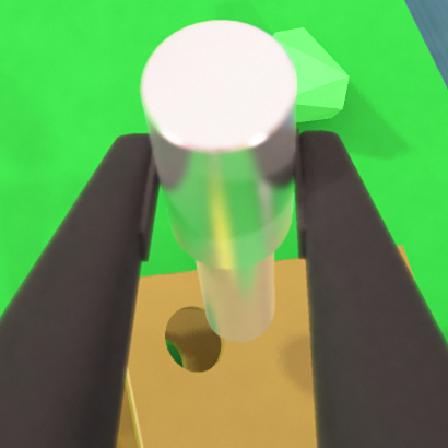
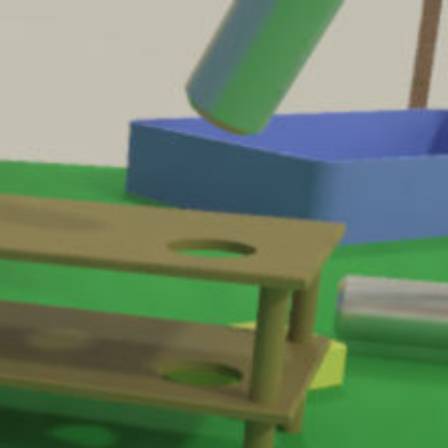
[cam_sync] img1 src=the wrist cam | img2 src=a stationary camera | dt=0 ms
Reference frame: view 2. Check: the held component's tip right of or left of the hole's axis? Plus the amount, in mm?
Left, 1 mm
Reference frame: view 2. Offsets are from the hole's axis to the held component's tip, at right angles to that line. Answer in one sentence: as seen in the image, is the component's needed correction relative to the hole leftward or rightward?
Its needed correction is rightward.
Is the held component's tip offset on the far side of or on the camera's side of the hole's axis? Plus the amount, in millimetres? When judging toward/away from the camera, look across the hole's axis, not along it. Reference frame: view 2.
0 mm
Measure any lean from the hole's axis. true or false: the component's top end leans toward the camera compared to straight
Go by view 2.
true
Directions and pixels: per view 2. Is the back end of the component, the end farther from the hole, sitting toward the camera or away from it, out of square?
Toward the camera
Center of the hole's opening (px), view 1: x=195, y=338
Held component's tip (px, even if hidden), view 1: x=240, y=310
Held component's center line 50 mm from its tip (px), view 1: x=231, y=215
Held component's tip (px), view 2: x=219, y=115
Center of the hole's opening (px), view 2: x=211, y=247
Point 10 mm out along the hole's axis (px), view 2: x=216, y=189
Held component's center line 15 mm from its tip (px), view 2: x=267, y=34
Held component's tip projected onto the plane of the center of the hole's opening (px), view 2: x=207, y=247
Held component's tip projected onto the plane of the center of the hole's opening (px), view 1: x=198, y=339
